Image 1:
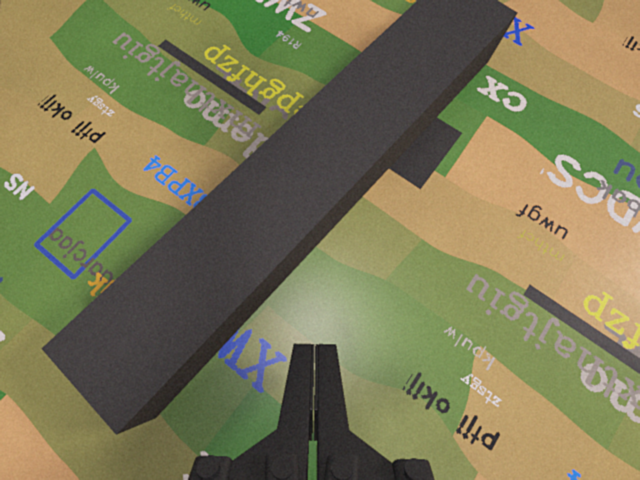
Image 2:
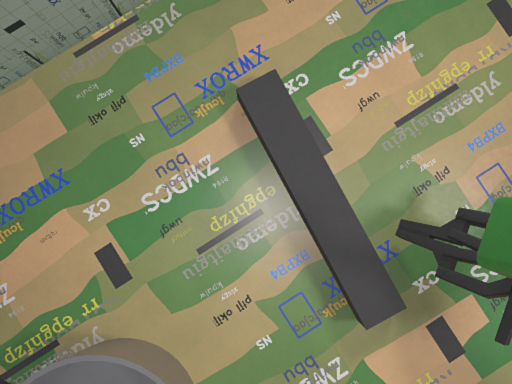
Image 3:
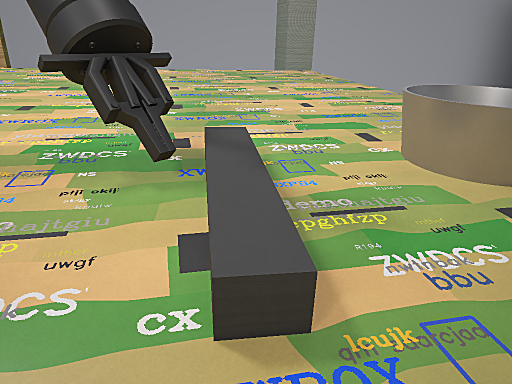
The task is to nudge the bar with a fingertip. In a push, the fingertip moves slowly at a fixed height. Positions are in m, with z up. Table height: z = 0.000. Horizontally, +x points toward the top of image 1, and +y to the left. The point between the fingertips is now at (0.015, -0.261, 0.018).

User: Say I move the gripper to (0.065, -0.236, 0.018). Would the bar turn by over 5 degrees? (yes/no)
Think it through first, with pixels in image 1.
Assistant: The push goes from (314, 358) to (245, 207).
In image 1, it goes mostly up.
The center of mass is at (318, 171). Projected to the push's height, it's at (318, 164).
The push's line passes left of the center of mass.
Pushing up, left of the center of mass, turns it clockwise.
Answer: yes

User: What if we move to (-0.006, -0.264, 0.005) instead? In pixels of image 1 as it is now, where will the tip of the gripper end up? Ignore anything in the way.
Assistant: (324, 426)

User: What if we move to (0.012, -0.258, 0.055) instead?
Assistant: (301, 376)
